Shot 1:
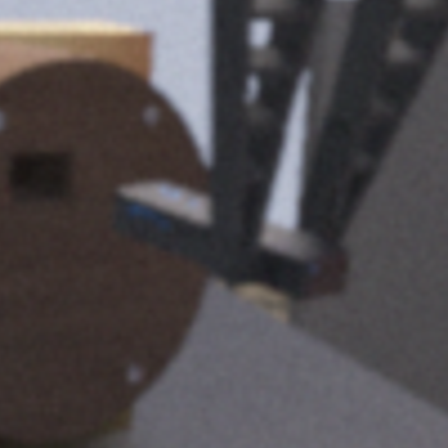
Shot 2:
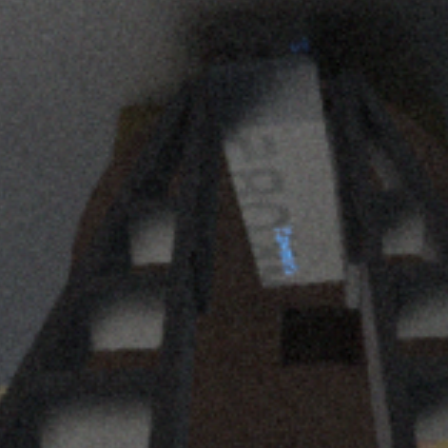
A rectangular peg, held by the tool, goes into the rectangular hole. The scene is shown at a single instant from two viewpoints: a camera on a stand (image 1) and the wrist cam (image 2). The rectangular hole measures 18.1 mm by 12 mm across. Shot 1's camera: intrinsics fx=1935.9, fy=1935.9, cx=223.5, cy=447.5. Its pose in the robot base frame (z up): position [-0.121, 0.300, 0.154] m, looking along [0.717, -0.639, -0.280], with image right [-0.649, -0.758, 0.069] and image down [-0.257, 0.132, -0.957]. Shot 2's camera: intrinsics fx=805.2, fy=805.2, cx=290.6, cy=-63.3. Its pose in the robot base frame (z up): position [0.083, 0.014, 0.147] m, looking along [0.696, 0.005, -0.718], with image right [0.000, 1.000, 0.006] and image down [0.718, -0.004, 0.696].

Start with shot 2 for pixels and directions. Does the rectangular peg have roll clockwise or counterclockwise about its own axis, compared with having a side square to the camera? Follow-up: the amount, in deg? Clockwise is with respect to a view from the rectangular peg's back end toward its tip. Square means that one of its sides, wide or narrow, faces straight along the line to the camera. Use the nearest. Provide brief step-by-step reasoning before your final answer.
Across its tip, its midline runs from [269, 265] to [341, 258]
Square to the camera, that would run from [269, 270] to [340, 253]
So it's rolled about 9° clockwise
Final answer: 9 degrees clockwise
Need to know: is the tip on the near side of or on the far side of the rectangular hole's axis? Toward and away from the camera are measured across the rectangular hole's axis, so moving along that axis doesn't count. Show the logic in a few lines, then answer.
Shot 2: tip at [305, 261], rectangular hole at [321, 333]
Shot 1: tip at [134, 205], rectangular hole at [41, 178]
Let g be the gap along the axis, d the offset away from shot 2's camera, and s the offset to the right in shot 2
s ≈ -4.1 mm
In shot 2 it looks 11.9 mm out along the axis: 0.34 g + 0.94 d + 0.03 s = 11.9
In shot 1 it looks 22.6 mm out along the axis: 0.6 g + 0.14 d - 0.79 s = 22.6
Solving: g = 32.0 mm, d = 1.2 mm
Final answer: far side
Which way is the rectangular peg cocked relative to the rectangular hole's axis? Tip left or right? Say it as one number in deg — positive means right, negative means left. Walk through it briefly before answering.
Tip at [305, 261]
50 mm back along its center line: [268, 87]
If it were straight, that would be at [309, 113]
The difference has a component of 43.1 px left
At about 6.65 px/mm, that's 43.1 / 6.65 = 6.5 mm
Its back end leans asin(6.5 / 50) = 7° that way, so its tip points right
Final answer: 7
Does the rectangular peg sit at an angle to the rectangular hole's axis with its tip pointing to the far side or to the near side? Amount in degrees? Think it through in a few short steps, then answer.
Tip at [305, 261]
50 mm back along its center line: [268, 87]
If it were straight, that would be at [309, 113]
The difference has a component of 26.1 px to the far side
At about 5.61 px/mm, that's 26.1 / 5.61 = 4.7 mm
Its back end leans asin(4.7 / 50) = 5° that way, so its tip points to the near side
Final answer: 5 degrees to the near side
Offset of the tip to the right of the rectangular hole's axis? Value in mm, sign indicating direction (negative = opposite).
-4.1
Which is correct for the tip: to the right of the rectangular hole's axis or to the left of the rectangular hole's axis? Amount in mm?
4.1 mm left
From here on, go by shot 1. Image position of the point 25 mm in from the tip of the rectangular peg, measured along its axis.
[211, 233]
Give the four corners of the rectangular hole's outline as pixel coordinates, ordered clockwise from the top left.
[12, 155], [72, 152], [70, 200], [10, 204]
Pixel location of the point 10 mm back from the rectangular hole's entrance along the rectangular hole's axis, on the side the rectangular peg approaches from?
[65, 184]
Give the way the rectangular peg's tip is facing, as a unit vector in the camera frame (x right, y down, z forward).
[-0.73, -0.34, 0.60]
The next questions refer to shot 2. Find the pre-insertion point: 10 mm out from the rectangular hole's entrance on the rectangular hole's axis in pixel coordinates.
[323, 315]
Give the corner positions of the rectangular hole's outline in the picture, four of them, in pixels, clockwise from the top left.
[280, 305], [361, 304], [365, 362], [280, 363]
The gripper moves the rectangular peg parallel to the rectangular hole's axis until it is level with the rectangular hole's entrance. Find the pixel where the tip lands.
[303, 326]
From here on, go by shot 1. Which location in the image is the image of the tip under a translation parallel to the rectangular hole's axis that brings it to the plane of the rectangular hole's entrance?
[54, 183]
